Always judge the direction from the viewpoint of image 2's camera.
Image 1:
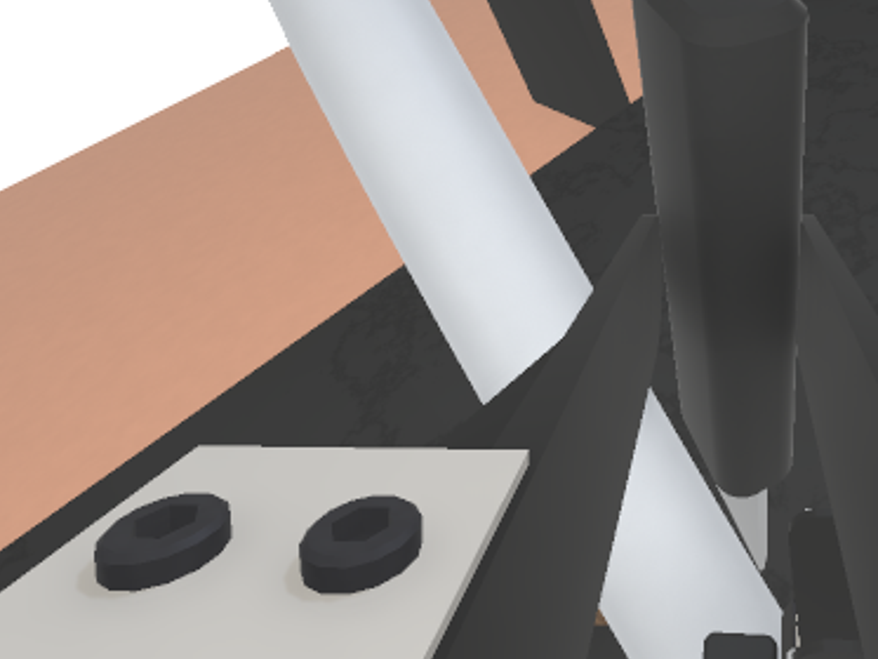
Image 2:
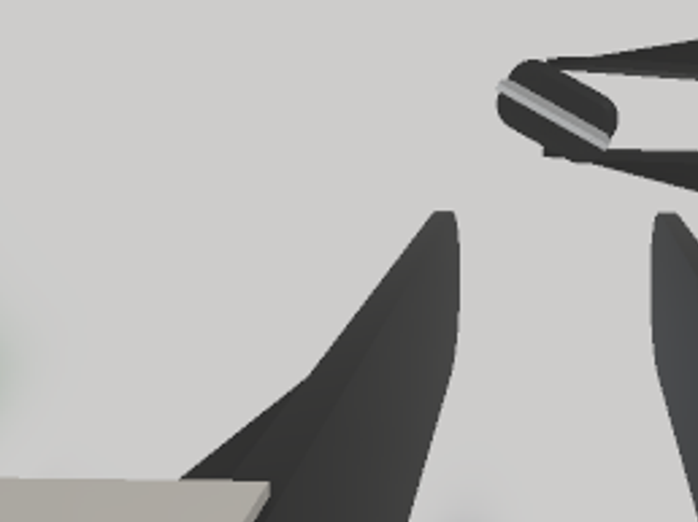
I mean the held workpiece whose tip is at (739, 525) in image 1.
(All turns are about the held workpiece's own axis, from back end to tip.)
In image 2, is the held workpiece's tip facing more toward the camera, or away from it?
Toward
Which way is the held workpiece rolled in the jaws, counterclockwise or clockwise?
Clockwise
